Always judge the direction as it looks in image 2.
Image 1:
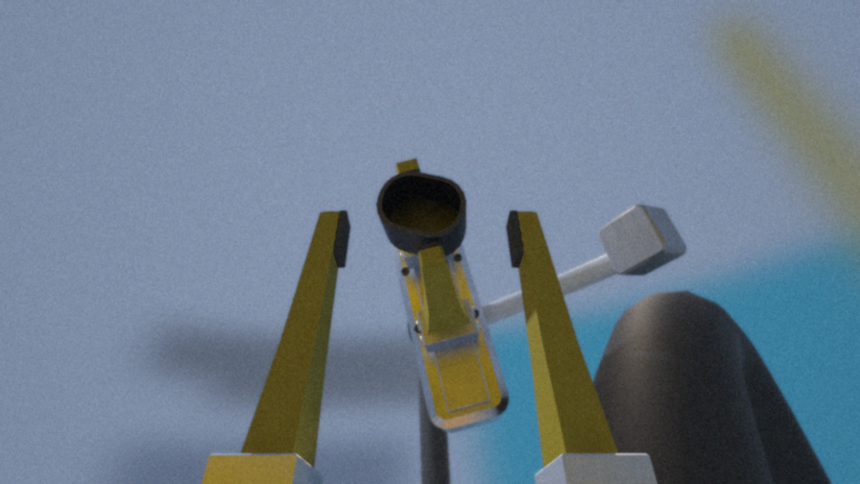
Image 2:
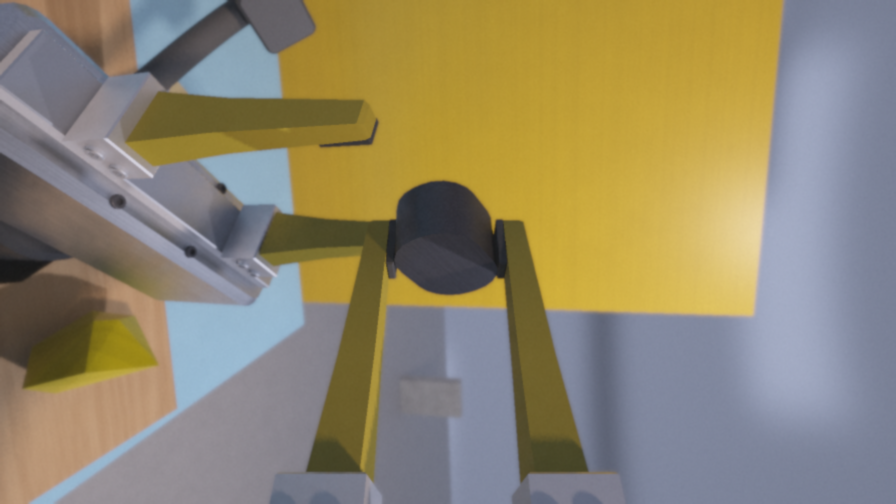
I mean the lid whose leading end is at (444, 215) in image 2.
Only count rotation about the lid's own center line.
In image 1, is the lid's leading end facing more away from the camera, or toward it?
Toward

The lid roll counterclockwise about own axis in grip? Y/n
Yes
